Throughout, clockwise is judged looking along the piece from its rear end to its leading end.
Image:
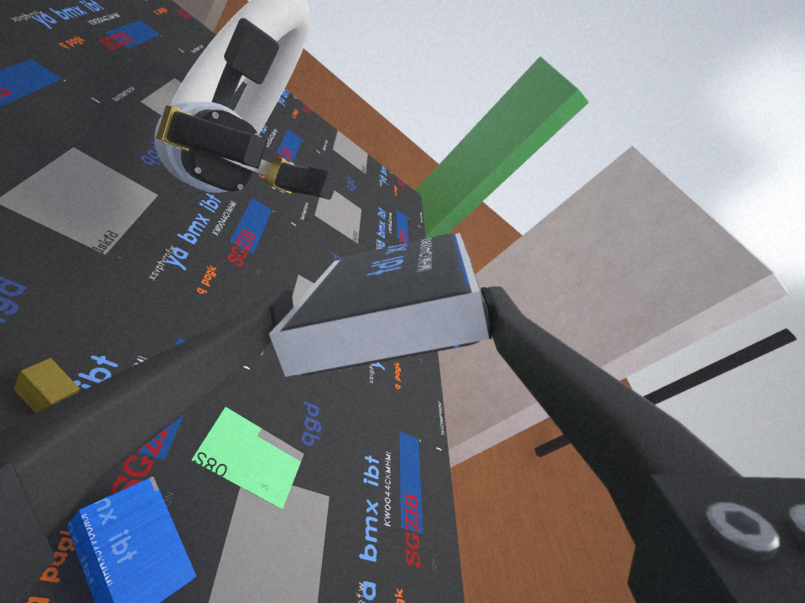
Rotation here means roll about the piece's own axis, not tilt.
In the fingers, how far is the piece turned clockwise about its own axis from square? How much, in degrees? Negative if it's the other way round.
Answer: -11.6
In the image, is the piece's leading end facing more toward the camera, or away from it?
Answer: away
